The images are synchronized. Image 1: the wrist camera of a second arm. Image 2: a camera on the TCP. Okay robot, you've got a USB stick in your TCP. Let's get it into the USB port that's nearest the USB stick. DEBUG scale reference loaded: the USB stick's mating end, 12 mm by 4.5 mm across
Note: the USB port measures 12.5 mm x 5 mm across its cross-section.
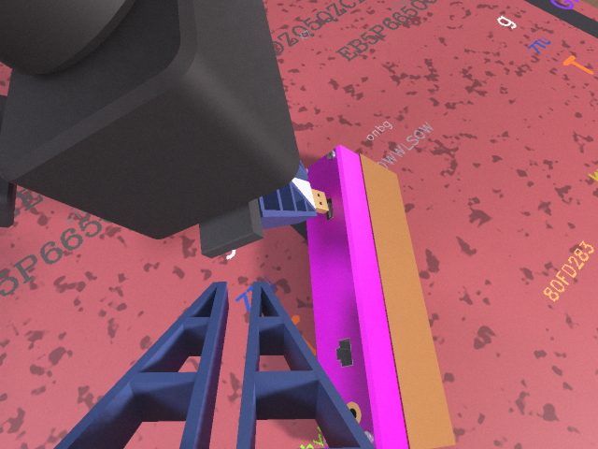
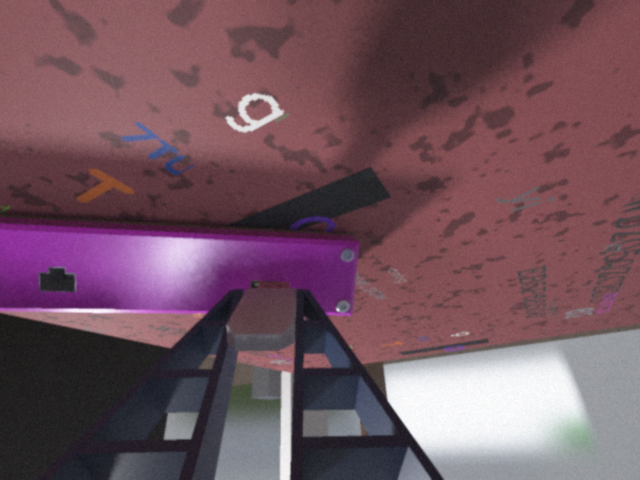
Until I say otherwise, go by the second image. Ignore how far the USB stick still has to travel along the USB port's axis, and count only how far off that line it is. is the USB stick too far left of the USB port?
no
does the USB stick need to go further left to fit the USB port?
yes
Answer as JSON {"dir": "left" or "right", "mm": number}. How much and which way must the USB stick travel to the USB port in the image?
{"dir": "left", "mm": 3.5}
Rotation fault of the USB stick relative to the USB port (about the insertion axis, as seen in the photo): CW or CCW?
CCW
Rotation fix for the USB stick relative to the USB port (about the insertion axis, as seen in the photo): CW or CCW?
CW
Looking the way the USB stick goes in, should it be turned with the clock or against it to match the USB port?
With it
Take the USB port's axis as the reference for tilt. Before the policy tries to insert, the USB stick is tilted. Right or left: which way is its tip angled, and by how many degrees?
Right, 6.5 degrees
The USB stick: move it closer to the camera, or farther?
Farther
